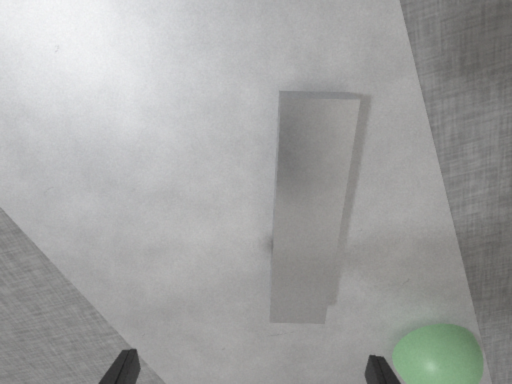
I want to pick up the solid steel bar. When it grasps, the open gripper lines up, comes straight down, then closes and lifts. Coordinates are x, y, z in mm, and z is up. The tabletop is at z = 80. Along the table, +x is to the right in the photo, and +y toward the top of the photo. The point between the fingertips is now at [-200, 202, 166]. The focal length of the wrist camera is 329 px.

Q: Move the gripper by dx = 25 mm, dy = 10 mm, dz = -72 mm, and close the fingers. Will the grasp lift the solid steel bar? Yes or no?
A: Yes

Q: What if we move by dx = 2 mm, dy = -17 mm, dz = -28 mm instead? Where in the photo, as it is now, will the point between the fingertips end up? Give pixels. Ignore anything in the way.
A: [258, 328]
